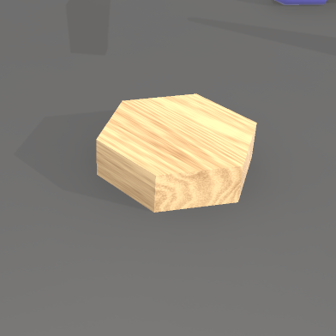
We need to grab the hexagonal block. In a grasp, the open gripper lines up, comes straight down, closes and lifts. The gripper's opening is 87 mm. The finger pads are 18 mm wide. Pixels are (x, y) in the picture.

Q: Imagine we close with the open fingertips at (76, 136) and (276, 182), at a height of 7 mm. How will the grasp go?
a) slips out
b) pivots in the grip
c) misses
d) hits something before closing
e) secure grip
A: e
